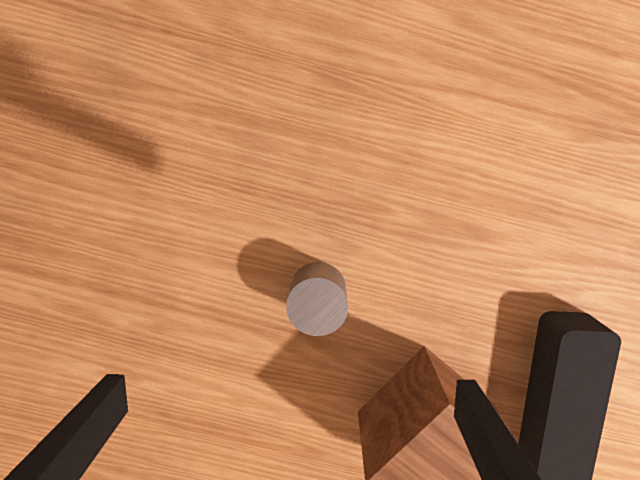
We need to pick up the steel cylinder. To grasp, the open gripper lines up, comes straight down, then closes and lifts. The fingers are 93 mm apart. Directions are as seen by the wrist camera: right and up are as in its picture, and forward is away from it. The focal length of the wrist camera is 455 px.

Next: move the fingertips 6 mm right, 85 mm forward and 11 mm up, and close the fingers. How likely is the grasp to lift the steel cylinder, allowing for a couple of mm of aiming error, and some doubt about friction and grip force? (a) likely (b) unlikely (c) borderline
c

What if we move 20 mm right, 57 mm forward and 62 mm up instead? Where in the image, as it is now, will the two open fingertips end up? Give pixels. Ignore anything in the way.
[235, 194] and [462, 196]
